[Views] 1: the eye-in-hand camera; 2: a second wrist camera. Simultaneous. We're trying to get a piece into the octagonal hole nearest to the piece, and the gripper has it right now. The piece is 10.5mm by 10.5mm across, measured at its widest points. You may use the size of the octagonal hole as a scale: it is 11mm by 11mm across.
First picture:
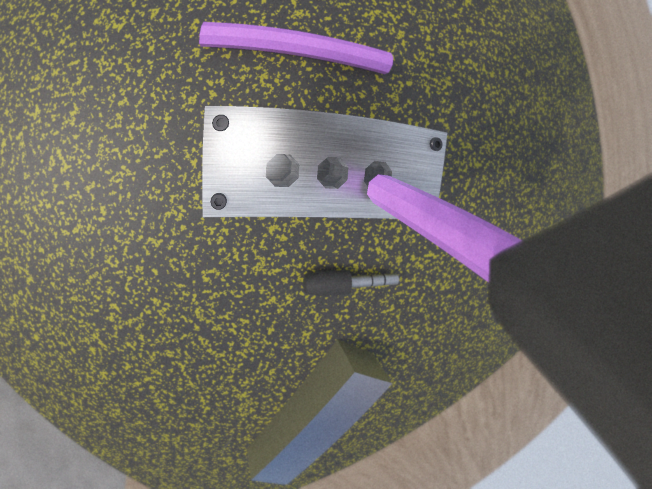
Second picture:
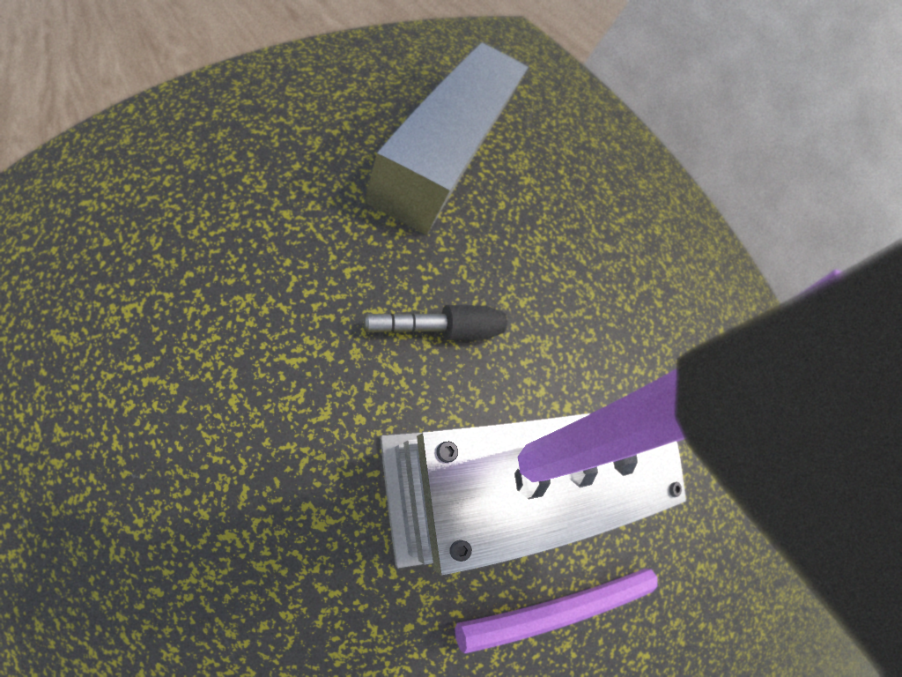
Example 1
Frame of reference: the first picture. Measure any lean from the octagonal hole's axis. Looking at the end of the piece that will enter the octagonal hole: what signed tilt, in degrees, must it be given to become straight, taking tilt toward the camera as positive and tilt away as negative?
-4°
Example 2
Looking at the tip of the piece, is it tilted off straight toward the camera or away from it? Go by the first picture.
Toward
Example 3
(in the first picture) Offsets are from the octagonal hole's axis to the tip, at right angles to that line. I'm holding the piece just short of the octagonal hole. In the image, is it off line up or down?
down
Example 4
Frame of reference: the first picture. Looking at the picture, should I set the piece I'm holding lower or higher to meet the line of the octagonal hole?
higher
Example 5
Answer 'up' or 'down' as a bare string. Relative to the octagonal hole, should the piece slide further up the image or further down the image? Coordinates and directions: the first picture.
up
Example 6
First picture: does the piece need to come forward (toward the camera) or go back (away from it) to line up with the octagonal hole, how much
forward, 1.0 mm
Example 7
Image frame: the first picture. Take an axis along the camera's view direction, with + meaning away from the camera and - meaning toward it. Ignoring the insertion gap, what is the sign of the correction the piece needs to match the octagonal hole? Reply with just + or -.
-
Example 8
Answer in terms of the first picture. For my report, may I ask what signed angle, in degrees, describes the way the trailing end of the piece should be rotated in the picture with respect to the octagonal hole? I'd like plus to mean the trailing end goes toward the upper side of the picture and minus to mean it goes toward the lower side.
+4°
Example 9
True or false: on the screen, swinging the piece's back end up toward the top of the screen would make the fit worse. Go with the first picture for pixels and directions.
False
